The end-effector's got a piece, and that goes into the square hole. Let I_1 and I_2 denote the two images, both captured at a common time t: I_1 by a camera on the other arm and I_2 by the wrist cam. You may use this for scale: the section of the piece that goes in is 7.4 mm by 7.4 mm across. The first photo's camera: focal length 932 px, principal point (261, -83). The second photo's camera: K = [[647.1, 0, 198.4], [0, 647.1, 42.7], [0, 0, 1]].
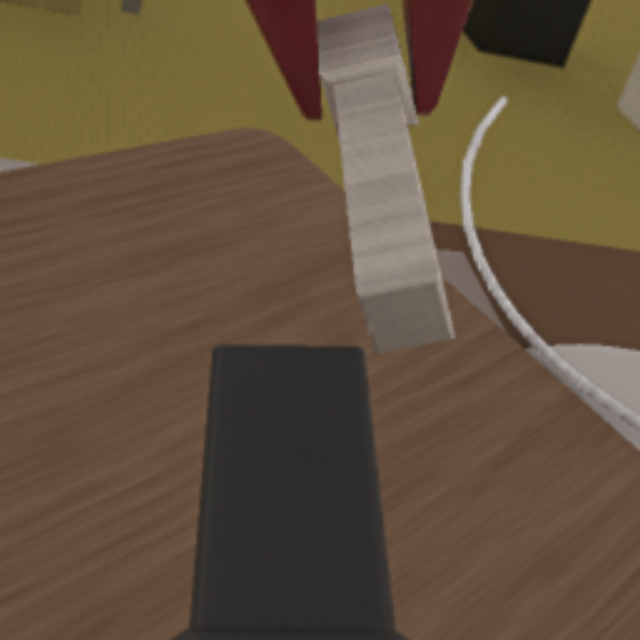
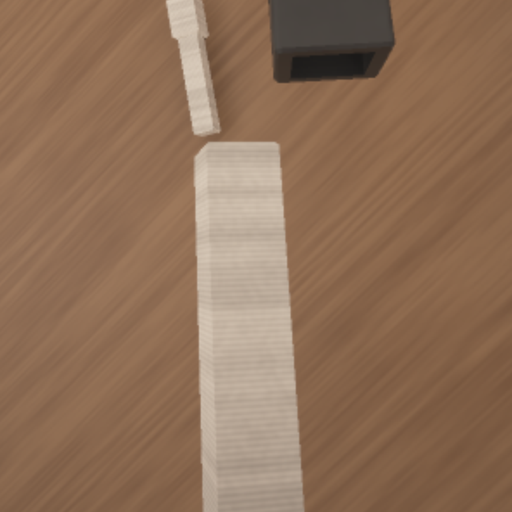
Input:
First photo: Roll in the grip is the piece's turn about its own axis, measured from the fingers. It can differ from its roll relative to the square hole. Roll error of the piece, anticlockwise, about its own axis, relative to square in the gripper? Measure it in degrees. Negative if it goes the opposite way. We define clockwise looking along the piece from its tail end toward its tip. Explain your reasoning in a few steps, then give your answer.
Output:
Across its tip, its midline runs from (366, 326) to (447, 310)
Square in the fingers, that would run from (365, 320) to (448, 317)
So it's rolled about 12° clockwise
So: -12

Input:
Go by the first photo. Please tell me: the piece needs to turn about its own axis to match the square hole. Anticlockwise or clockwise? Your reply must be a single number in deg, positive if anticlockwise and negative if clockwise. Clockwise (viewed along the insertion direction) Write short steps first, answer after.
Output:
Across its tip, its midline runs from (366, 326) to (447, 310)
Matched to the square hole, that would run from (365, 318) to (448, 319)
So it's rolled about 16° clockwise
So: +16

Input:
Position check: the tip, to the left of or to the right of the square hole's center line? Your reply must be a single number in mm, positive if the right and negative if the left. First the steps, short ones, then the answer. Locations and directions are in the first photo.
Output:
Tip at (406, 318), square hole at (287, 398)
Gap along the axis ≈ 8.4 mm
Pushed straight in, it lands at (420, 397)
Its miss has a component of 131.9 px to the right
Scale that way ≈ 12.31 px/mm
Offset = 131.9 / 12.31 = 10.7 mm
So: +10.7

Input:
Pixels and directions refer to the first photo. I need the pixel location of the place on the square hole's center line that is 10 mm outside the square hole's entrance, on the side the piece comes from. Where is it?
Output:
(286, 306)

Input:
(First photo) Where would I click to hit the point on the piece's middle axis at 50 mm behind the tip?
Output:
(360, 45)

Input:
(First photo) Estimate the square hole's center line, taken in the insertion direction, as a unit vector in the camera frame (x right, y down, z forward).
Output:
[-0.02, 0.36, -0.93]

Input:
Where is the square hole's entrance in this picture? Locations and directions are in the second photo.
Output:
(330, 66)

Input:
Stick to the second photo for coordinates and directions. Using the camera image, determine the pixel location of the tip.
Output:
(234, 147)

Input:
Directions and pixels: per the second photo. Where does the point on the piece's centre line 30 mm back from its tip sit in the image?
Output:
(250, 480)

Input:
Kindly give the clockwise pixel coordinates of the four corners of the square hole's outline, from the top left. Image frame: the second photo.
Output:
(292, 56), (375, 51), (364, 75), (290, 79)

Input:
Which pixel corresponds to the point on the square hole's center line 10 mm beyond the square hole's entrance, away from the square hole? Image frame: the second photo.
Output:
(339, 158)

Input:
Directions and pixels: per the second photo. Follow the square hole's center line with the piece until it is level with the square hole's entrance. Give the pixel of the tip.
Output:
(231, 71)

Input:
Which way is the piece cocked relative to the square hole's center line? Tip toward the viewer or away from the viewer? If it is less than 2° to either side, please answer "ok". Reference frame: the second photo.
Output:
ok

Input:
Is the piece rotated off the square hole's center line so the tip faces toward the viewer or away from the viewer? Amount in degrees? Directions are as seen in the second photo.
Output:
0°
